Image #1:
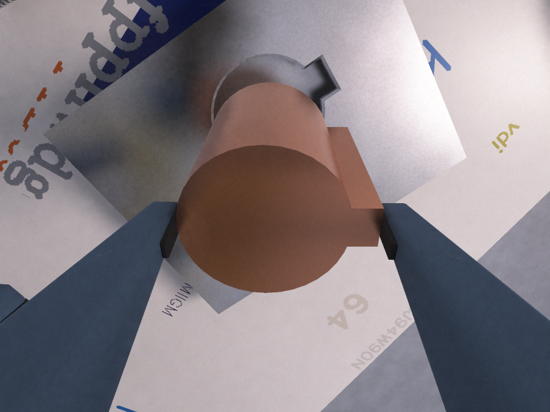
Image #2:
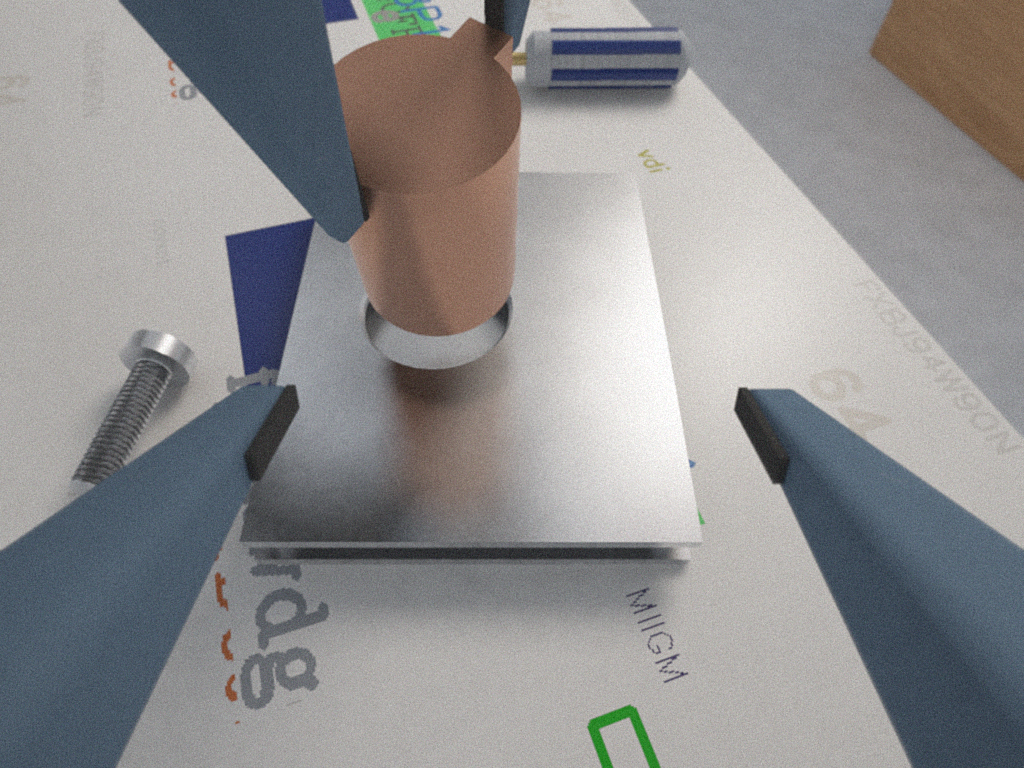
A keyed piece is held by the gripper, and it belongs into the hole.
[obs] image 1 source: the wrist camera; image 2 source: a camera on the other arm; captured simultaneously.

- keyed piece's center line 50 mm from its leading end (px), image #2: (417, 124)

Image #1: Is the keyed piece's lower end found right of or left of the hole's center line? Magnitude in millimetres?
left, 3 mm

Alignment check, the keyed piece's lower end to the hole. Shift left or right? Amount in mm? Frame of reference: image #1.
right, 3 mm
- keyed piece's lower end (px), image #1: (269, 141)

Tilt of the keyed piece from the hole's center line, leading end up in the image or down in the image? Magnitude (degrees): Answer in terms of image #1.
up, 6.0°
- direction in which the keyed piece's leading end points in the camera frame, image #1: [0.01, -0.51, 0.86]
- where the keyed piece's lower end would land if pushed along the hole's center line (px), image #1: (262, 127)
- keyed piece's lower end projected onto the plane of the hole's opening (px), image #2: (443, 320)

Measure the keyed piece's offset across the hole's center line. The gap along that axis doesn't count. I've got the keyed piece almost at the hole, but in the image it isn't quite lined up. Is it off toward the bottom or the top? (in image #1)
bottom

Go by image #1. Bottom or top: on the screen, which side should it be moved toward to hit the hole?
top

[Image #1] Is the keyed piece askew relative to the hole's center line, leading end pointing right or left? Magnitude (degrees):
right, 9.8°
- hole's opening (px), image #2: (436, 307)
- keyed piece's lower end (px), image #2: (439, 269)
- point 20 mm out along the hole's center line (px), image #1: (277, 127)
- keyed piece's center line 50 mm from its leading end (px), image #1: (265, 218)

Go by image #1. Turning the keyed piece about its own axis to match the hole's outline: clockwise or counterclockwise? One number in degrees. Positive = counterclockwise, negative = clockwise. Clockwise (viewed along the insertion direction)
32.1
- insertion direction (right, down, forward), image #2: [-0.02, 0.57, 0.82]
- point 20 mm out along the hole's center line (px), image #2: (431, 257)
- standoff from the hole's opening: 21 mm
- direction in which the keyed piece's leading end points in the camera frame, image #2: [-0.02, 0.39, 0.92]
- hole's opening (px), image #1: (269, 115)
